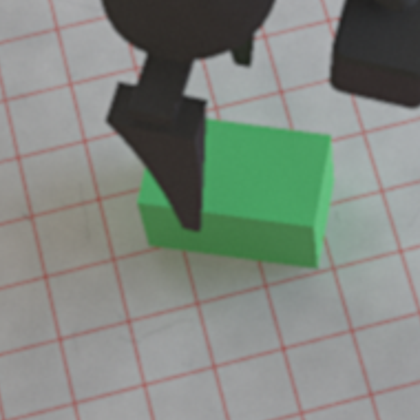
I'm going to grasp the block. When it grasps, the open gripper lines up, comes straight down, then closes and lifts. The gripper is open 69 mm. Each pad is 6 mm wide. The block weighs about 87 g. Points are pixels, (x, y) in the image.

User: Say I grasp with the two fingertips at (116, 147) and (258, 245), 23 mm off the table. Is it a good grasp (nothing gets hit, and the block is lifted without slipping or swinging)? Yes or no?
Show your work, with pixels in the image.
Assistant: Way in: a finger hits the block at (263, 219).
Answer: No
